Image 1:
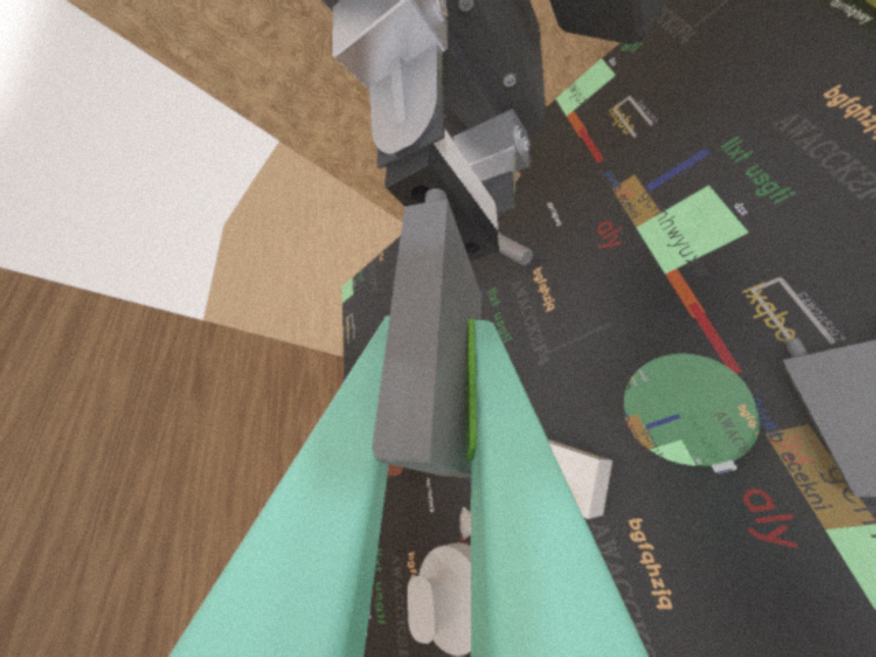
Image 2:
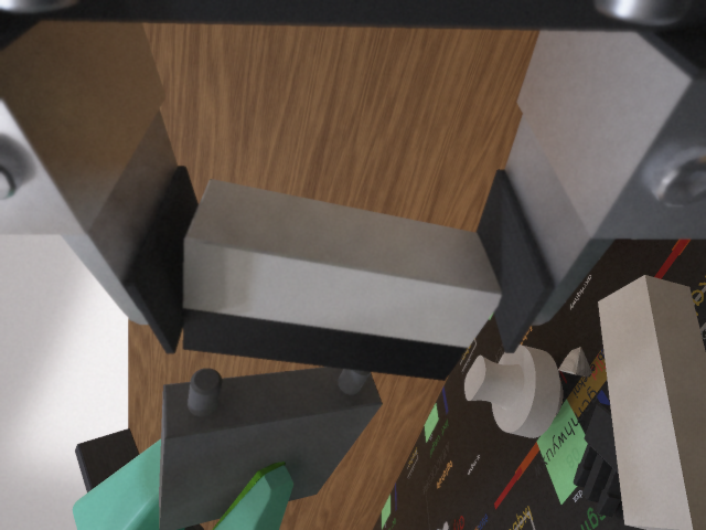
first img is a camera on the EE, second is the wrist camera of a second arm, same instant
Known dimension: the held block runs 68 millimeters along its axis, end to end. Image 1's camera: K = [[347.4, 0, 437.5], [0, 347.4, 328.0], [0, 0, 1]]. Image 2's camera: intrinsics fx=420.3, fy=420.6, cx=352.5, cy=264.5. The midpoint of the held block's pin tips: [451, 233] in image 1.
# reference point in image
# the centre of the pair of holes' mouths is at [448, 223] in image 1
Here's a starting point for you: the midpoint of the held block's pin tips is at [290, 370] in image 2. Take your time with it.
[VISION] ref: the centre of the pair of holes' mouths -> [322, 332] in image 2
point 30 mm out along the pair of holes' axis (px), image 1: [450, 303]
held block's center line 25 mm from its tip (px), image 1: [446, 303]
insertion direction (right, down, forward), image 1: [0.00, -0.91, 0.41]
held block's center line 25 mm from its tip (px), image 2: [267, 428]
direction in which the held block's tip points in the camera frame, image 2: [0.31, -0.70, -0.64]
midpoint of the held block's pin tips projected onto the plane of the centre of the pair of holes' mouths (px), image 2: [298, 343]
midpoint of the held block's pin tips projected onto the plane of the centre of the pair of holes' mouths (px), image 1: [450, 212]

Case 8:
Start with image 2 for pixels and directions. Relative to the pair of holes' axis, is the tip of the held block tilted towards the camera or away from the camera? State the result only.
towards

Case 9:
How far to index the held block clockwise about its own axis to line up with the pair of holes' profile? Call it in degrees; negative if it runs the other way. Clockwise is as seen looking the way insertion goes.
-16

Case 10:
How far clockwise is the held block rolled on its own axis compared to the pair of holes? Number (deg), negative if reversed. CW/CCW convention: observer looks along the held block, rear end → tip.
16

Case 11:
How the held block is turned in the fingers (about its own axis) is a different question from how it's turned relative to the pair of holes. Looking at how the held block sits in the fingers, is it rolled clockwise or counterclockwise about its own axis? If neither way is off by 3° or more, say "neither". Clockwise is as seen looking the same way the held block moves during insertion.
counterclockwise

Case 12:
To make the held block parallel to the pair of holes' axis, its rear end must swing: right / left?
right

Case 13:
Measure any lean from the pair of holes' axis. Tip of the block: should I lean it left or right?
Left.

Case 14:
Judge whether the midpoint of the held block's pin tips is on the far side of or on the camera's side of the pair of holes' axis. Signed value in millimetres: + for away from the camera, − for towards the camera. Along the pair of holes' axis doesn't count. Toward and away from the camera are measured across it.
-4.2

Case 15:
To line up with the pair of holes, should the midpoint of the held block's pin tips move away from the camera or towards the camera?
away

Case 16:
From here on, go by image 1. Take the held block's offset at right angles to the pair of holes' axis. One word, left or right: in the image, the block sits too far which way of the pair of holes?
right
